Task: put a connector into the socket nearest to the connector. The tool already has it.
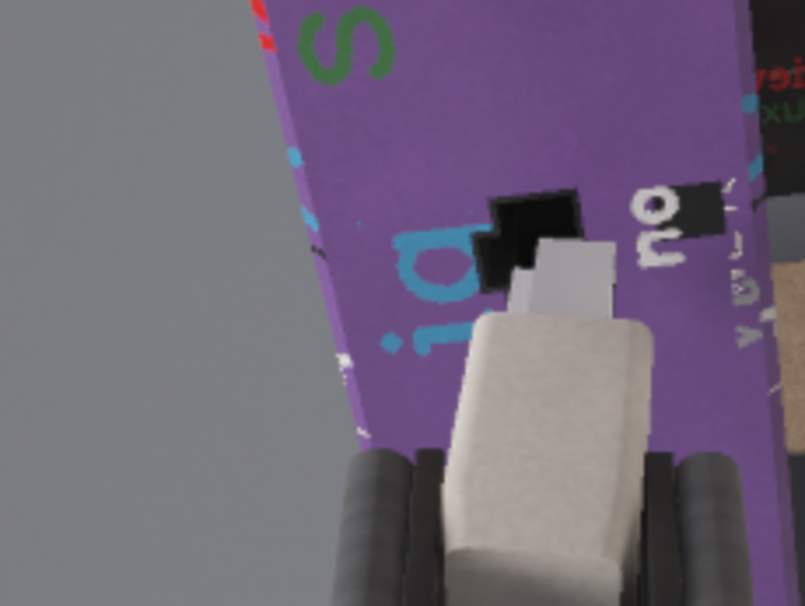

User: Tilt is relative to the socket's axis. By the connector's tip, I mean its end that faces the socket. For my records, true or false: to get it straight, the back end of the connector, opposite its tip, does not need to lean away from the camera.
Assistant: True

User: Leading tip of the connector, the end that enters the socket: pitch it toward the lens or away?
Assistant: Away

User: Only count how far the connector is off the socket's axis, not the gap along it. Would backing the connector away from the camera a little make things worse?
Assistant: No

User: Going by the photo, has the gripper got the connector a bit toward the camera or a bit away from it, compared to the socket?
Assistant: A bit toward the camera, 2.0 mm.

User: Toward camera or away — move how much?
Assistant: 2.0 mm away from the camera.

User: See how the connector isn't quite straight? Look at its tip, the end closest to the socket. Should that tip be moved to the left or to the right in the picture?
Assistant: Left

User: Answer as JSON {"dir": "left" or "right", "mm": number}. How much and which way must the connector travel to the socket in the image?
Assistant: {"dir": "left", "mm": 3.2}

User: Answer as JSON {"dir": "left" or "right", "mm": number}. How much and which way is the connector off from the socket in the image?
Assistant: {"dir": "right", "mm": 3.2}

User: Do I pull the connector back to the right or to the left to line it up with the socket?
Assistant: left

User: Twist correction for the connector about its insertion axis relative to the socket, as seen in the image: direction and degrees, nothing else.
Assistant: counterclockwise 9°

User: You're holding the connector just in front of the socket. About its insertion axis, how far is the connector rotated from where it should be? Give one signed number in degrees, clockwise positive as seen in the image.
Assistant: +9°

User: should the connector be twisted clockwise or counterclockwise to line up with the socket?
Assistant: counterclockwise
